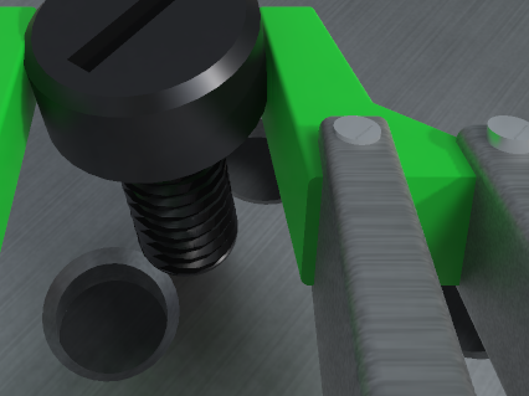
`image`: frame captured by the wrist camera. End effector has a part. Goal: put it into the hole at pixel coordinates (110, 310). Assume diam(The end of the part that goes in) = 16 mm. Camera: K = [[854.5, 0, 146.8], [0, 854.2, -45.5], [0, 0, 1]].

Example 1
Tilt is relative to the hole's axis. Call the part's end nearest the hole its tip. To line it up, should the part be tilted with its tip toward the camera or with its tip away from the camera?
Tilt it 6° with its tip away from the camera.

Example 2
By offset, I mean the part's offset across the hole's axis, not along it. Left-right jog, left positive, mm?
13 mm

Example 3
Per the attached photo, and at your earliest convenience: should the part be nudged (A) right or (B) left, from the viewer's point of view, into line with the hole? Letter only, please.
B

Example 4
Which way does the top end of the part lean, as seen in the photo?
Left

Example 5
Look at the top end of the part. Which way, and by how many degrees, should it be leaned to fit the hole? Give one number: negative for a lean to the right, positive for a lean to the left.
-7°

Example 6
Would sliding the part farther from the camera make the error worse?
Yes
